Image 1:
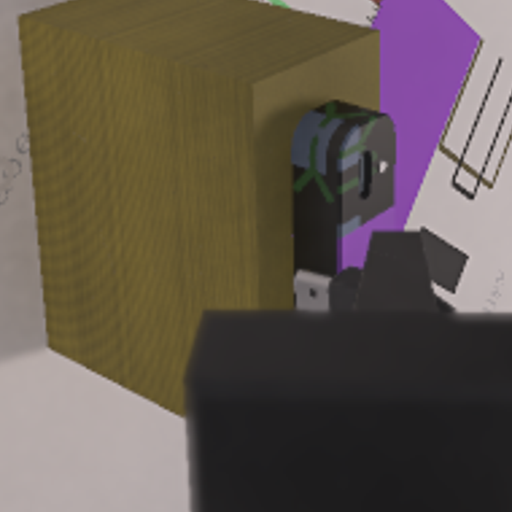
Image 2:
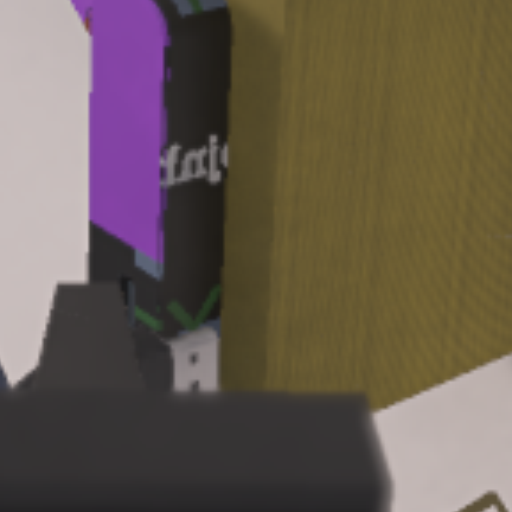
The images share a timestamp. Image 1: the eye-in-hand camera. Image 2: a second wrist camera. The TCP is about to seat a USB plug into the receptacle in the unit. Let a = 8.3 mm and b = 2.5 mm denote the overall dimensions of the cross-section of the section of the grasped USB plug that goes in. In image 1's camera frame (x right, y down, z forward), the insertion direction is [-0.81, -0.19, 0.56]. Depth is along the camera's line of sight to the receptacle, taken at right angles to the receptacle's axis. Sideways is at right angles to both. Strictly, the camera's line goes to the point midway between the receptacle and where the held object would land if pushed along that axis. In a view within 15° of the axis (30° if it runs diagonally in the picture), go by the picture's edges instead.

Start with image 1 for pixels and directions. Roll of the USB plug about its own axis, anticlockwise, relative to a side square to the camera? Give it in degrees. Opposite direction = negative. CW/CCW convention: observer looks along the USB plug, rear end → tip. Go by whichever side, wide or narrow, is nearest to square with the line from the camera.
34
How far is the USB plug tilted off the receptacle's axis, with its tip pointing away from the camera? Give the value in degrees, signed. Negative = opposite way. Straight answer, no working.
-4
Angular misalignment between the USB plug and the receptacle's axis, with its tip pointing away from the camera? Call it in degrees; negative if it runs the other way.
-4
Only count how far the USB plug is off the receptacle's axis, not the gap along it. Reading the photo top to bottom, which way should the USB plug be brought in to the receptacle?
Toward the top
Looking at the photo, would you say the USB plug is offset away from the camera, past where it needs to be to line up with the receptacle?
No
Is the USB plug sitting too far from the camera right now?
No
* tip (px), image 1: (299,295)
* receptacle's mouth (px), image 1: (365,174)
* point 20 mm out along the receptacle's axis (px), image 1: (466,207)
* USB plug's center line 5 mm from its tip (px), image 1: (328,302)
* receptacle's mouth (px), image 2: (126,306)
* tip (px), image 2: (213,358)
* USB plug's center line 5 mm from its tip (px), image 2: (175,371)
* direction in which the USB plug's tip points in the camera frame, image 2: [0.88, -0.19, 0.44]
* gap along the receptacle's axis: 7.6 mm
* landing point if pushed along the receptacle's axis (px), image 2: (264,339)
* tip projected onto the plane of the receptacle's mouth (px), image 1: (261,279)
